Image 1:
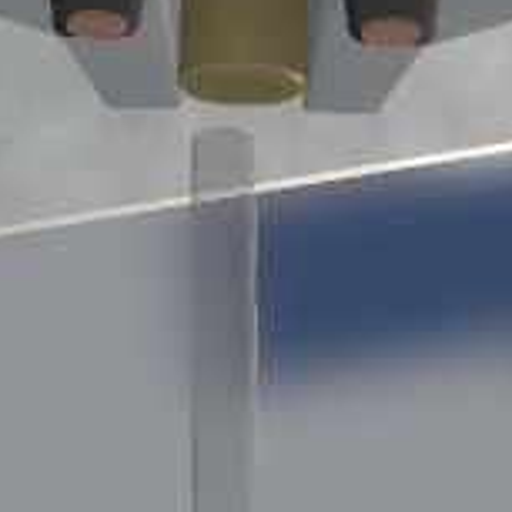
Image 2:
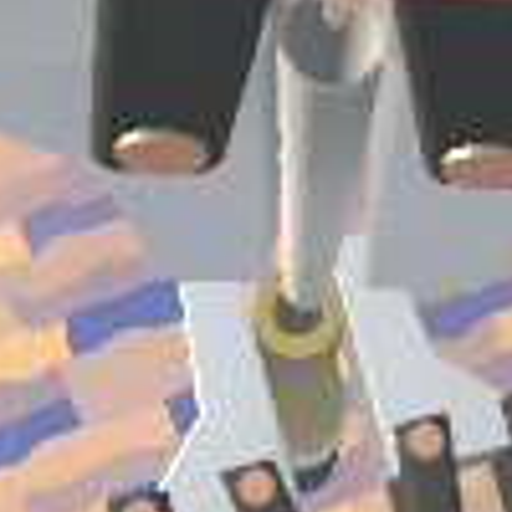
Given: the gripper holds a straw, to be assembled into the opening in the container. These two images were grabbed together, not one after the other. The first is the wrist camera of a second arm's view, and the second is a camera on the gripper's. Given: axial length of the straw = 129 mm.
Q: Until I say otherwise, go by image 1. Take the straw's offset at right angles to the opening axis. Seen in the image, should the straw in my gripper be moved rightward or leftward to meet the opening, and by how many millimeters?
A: Rightward, 1.7 mm

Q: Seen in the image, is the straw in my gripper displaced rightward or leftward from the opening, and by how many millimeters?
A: Leftward, 1.7 mm

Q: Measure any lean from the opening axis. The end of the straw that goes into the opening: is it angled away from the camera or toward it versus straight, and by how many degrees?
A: Away from the camera, 8°

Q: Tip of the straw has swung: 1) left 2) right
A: 1

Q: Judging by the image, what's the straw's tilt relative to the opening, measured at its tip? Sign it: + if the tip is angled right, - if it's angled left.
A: -2°

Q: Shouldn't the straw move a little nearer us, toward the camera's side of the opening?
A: Yes

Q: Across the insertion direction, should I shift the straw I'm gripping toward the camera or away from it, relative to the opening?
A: I should shift it toward the camera.

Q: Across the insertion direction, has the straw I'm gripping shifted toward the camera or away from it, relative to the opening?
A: It has shifted away from the camera.
